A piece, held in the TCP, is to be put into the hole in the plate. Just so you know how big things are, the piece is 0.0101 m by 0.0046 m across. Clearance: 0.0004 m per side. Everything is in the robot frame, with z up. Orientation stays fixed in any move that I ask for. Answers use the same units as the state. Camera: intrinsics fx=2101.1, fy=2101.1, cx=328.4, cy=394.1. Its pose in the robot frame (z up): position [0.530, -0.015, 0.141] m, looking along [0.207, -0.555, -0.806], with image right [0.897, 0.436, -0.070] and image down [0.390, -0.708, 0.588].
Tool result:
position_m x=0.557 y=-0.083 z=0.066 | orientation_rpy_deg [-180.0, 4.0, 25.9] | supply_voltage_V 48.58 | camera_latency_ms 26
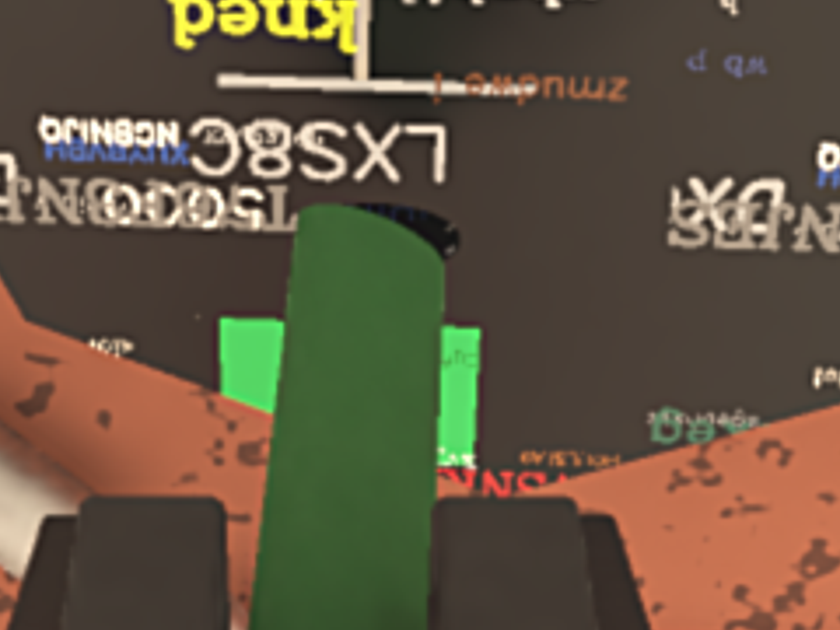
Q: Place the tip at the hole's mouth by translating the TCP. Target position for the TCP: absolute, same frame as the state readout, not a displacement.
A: x=0.560 y=-0.088 z=0.056
